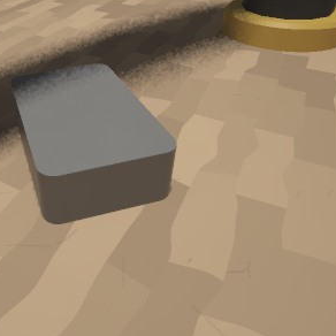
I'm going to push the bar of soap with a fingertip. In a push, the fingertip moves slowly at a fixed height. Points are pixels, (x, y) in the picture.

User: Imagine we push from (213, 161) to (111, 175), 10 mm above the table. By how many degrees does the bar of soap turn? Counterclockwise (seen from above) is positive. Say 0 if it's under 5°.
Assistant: -27
